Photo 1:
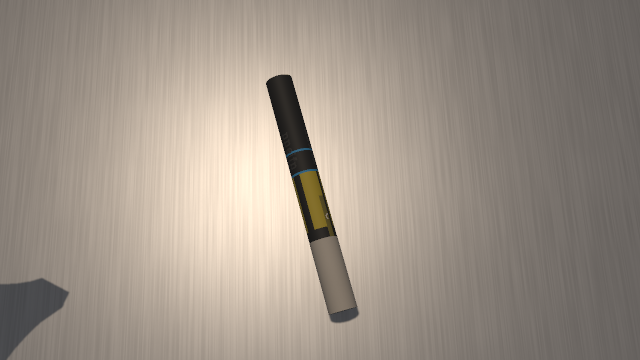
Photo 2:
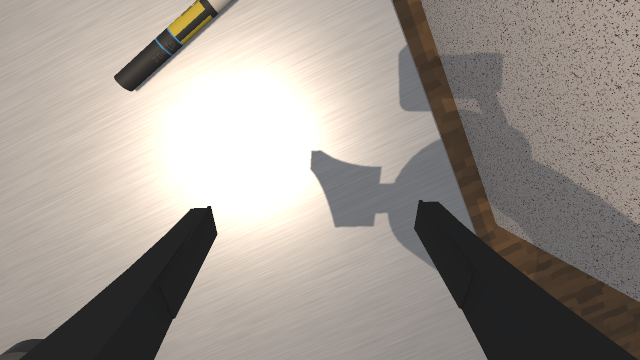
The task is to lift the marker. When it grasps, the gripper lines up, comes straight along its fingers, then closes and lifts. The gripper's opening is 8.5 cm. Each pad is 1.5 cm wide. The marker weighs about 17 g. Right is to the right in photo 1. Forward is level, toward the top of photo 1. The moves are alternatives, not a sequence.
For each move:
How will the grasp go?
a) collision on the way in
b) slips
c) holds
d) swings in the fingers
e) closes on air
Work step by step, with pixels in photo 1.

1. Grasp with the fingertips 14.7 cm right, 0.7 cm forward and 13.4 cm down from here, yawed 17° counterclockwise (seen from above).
Open fingertips: (300, 353) and (312, 198)
Their height above the table: 0.9 cm
Way in: a finger hits the marker at (303, 184).
Answer: a

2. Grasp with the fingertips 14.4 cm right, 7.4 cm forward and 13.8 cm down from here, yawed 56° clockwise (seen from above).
Open fingertips: (229, 173) and (371, 144)
Their height above the table: 0.5 cm
Way in: clear.
The fingers overlap it by 1.3 cm from their tips.
Width at the pads: 1.5 cm
Once gripped, the pads press on it head-on.
Weight: about 17 g
Center of mass: (309, 190)
The pads can hold that.
Answer: c

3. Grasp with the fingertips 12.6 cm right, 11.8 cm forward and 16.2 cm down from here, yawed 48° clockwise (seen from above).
Open fingertips: (211, 125) and (336, 83)
Their height above the table: -1.9 cm
Way in: a finger hits the table at (331, 54).
Answer: a

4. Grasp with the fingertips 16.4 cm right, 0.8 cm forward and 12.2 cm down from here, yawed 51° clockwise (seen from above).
Open fingertips: (260, 293) and (412, 244)
Their height above the table: 2.1 cm
Way in: clear.
Between the pads: nothing. They close 0.3 cm short of it.
Answer: e

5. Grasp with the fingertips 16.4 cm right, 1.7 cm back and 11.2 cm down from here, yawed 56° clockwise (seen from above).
Open fingertips: (255, 336) and (420, 298)
Their height above the table: 3.2 cm
Way in: clear.
Between the pads: nothing. They close 1.4 cm short of it.
Answer: e
